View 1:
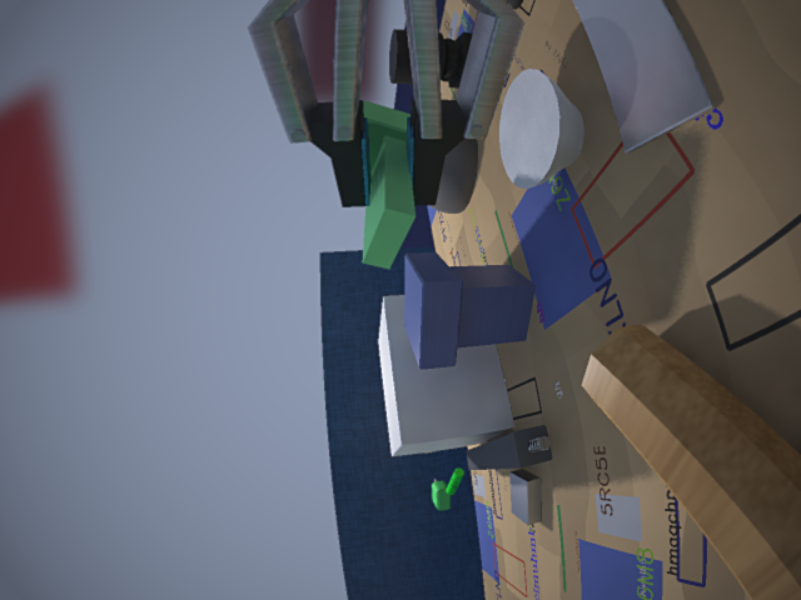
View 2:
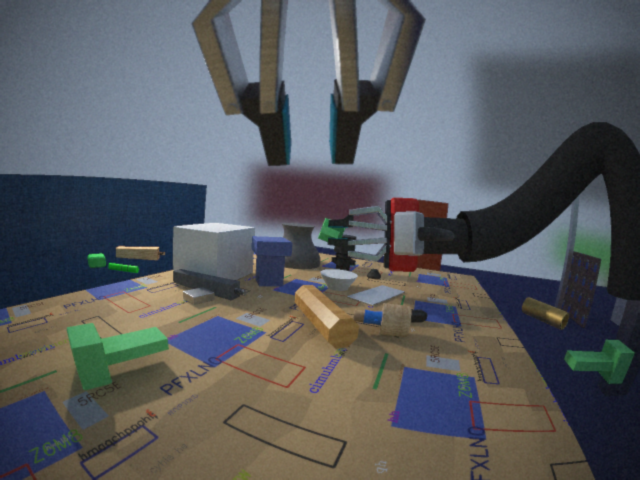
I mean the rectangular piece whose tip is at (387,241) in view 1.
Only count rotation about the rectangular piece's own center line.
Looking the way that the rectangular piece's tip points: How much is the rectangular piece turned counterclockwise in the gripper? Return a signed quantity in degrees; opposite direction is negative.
20.0
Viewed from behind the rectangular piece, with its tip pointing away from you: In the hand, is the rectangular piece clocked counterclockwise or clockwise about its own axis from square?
Counterclockwise
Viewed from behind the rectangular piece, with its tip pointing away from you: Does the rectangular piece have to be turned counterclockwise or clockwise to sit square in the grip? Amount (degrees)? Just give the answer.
20.0 degrees clockwise
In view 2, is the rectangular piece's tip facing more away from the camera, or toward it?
Toward
